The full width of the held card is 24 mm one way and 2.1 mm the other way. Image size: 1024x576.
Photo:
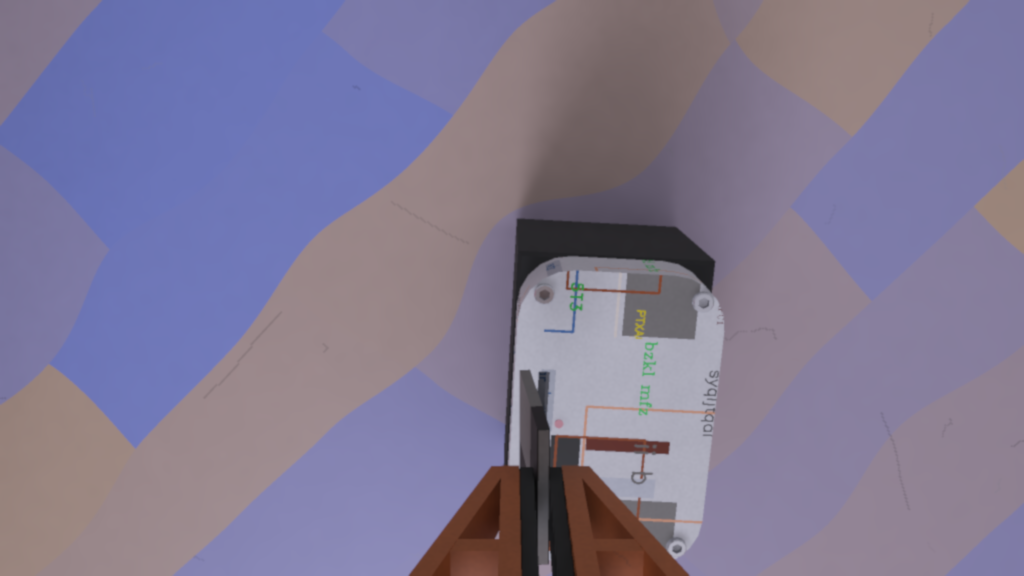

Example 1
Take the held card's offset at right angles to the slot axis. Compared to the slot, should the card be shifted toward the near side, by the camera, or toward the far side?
Toward the far side, 8.2 mm.

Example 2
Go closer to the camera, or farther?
Farther.

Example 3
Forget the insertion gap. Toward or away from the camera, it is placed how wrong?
Too much toward the camera

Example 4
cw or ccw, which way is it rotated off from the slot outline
ccw

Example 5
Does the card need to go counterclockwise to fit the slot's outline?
No

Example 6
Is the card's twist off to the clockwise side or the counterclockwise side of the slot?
counterclockwise

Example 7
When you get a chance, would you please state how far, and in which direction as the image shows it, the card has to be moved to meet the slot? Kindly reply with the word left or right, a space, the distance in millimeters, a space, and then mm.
right 3.5 mm

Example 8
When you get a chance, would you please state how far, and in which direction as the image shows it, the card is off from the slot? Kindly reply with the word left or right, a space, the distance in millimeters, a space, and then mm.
left 3.5 mm

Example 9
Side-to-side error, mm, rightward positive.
-3.5 mm

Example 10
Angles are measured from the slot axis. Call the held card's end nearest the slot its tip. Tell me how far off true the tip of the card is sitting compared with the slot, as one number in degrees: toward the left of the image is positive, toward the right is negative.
5°

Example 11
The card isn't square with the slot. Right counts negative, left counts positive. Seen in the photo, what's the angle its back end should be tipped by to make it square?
5°
